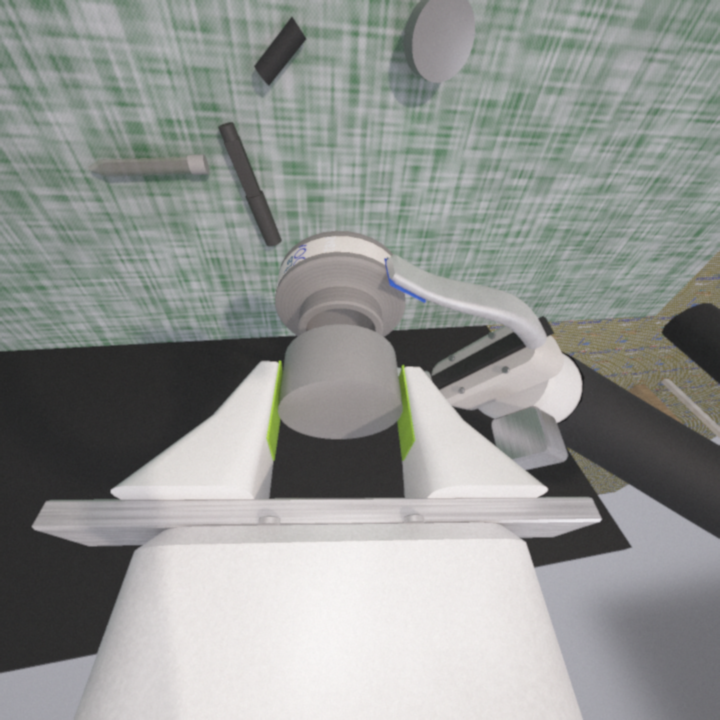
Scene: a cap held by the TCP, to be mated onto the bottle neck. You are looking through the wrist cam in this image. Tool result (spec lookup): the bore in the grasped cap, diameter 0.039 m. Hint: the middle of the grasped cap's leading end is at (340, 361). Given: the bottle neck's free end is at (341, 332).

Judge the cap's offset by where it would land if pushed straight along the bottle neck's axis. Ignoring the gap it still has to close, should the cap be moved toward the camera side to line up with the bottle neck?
No
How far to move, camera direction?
10.1 mm away from the camera.
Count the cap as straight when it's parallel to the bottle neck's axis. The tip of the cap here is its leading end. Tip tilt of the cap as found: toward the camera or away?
As found, the tip is tilted 4° away from the camera.
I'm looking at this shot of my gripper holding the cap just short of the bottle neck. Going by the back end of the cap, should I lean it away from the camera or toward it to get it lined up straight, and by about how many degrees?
Away from the camera, 4°
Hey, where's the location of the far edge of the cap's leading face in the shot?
(340, 390)
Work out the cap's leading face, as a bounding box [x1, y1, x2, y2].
[285, 323, 394, 390]
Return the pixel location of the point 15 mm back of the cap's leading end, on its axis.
(341, 395)
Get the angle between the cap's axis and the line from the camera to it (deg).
53
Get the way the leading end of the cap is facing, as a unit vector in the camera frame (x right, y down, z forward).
[-0.04, -0.79, 0.61]
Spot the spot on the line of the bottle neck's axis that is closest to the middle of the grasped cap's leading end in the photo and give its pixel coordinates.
(341, 375)
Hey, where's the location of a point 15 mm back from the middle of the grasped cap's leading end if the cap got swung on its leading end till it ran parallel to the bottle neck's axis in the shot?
(340, 396)
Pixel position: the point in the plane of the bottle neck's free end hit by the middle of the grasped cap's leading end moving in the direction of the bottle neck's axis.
(341, 317)
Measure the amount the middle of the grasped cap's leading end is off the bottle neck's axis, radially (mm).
10.1
